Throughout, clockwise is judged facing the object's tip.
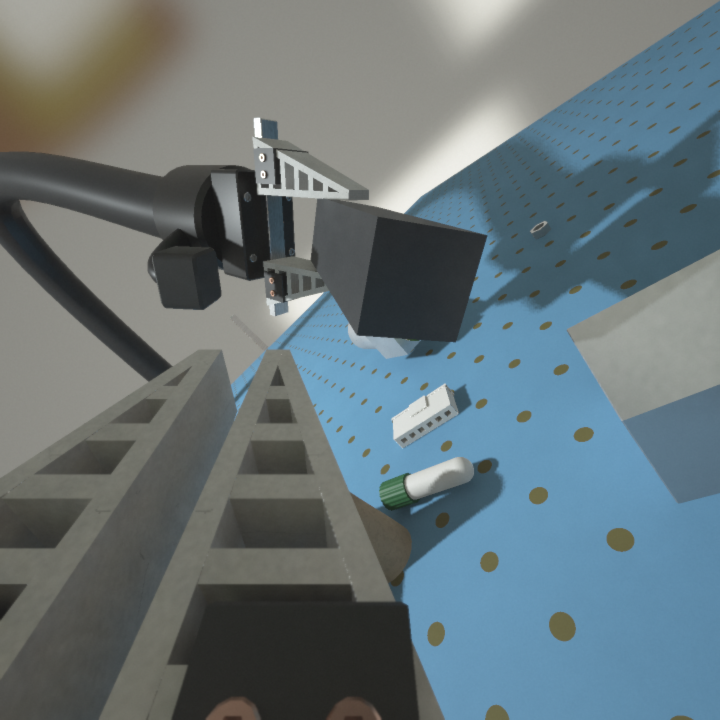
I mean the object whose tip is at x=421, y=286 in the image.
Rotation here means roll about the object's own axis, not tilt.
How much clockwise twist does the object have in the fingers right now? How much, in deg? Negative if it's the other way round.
8
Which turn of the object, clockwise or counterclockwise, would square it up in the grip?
counterclockwise
